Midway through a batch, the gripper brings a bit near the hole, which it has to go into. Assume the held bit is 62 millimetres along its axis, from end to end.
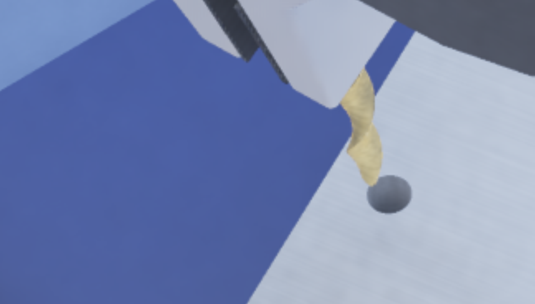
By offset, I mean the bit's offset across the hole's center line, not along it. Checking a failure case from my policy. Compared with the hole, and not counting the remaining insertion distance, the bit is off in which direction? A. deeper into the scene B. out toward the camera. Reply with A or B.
B
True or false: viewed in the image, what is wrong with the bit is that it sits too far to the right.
False
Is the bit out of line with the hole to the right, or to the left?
left
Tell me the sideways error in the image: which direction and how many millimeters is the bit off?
Left, 2.0 mm
